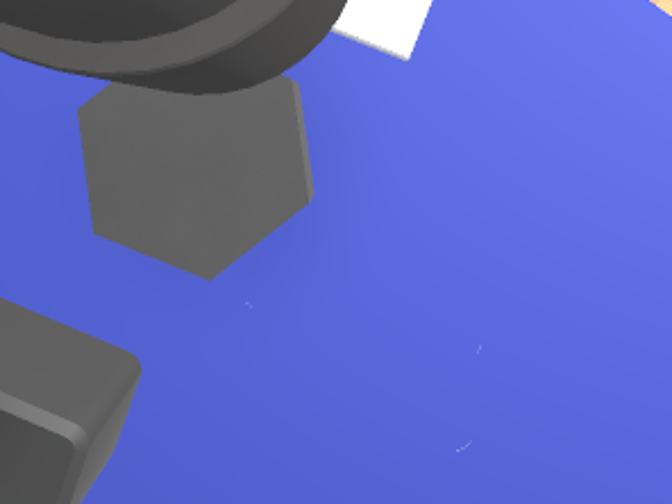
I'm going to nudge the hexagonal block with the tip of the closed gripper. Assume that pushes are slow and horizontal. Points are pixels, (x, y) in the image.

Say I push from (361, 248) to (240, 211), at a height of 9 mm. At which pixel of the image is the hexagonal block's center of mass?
(203, 153)

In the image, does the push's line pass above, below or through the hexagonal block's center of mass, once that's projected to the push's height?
Below it

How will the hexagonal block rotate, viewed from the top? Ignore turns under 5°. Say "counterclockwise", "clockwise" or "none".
clockwise
